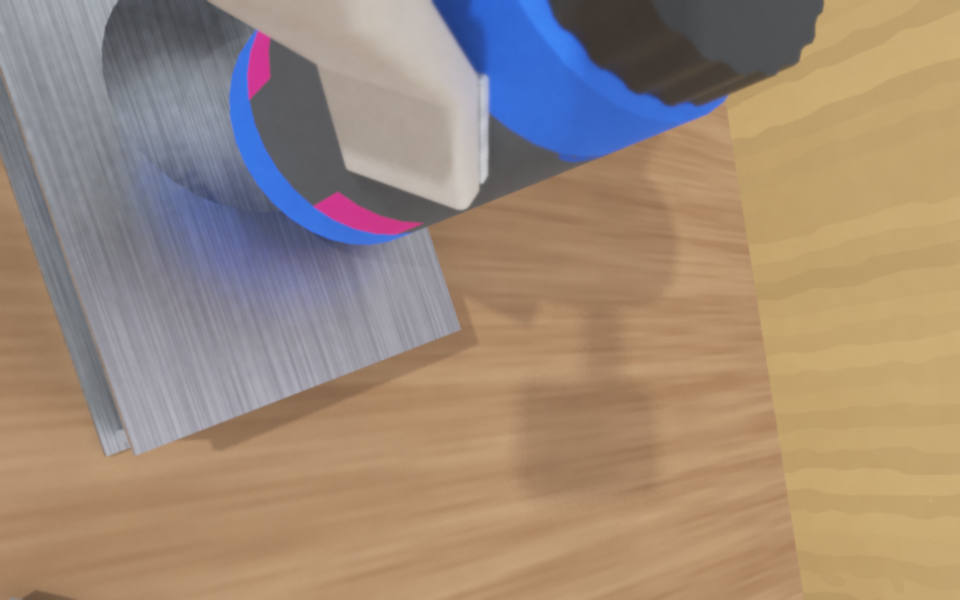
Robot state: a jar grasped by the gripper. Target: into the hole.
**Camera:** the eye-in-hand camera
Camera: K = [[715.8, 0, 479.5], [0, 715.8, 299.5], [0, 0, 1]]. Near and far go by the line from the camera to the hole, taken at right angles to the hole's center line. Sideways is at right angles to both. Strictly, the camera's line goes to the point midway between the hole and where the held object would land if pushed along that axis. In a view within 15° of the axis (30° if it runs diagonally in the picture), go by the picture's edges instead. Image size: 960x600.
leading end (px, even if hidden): (348, 128)
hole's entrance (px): (244, 86)
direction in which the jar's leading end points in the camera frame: [-0.59, 0.13, 0.80]
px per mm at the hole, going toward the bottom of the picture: 4.3
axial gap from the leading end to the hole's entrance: 14 mm
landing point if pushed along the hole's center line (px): (324, 146)
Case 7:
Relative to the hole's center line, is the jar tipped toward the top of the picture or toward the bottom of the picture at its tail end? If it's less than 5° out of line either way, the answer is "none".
none
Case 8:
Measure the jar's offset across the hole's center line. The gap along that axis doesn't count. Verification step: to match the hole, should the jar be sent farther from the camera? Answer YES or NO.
NO
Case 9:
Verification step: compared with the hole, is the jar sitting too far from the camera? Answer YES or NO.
YES
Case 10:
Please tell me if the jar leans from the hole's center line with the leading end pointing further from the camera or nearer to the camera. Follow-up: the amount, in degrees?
3° further
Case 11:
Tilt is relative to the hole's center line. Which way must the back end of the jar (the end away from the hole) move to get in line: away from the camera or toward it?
Away from the camera
